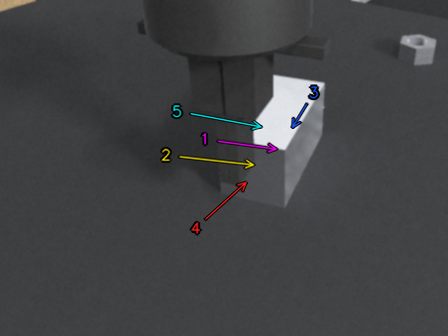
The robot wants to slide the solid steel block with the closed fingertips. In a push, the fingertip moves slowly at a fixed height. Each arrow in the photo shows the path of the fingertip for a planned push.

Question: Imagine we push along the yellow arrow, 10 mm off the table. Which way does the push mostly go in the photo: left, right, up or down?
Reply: right

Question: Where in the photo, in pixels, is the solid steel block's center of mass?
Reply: (275, 135)

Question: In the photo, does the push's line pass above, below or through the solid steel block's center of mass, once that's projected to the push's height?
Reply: Below it

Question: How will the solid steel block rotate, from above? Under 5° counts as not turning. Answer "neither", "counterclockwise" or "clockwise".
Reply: counterclockwise
